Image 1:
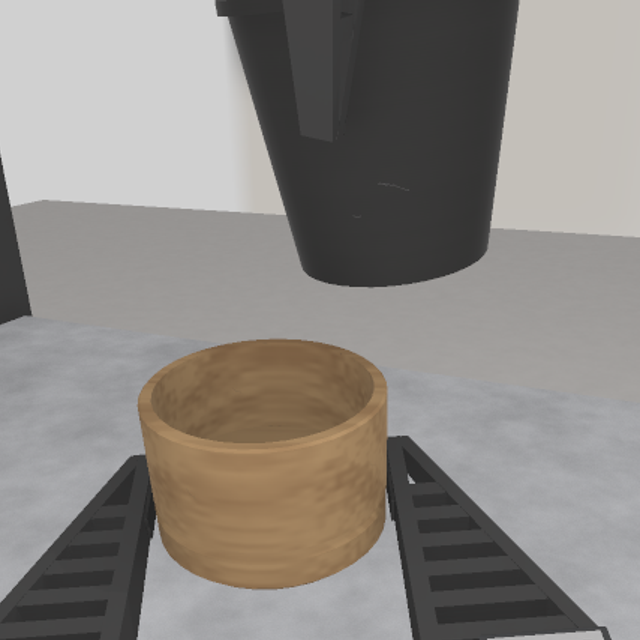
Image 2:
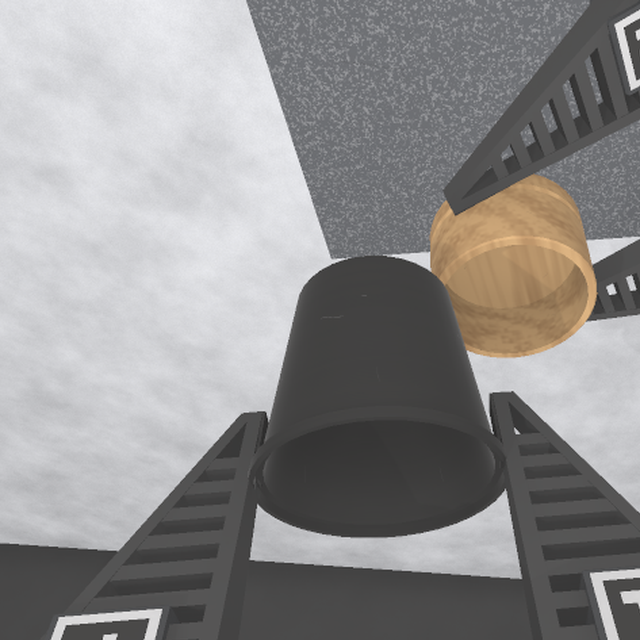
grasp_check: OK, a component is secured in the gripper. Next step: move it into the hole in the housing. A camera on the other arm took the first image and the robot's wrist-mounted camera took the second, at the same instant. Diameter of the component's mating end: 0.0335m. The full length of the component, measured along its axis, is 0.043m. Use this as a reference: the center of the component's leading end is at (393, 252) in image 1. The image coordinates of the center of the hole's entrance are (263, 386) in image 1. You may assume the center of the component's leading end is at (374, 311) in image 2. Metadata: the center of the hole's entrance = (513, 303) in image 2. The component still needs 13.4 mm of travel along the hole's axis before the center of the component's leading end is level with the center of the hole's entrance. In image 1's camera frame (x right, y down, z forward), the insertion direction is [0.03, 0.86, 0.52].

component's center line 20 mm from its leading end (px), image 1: (383, 135)
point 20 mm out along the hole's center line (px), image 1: (253, 265)
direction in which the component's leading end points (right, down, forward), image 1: [0.13, 0.84, 0.53]
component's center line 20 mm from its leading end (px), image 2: (377, 386)
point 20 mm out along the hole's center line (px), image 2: (521, 365)
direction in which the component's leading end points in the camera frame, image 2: [-0.07, -0.83, 0.55]
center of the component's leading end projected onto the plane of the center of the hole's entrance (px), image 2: (376, 270)
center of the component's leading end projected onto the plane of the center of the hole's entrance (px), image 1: (392, 322)
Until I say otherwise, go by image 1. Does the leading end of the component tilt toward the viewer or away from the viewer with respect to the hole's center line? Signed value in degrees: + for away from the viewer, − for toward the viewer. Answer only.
1.1
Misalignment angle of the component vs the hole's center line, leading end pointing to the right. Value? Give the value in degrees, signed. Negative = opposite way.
5.6
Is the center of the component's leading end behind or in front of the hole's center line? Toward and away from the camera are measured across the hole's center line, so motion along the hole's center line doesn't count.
behind
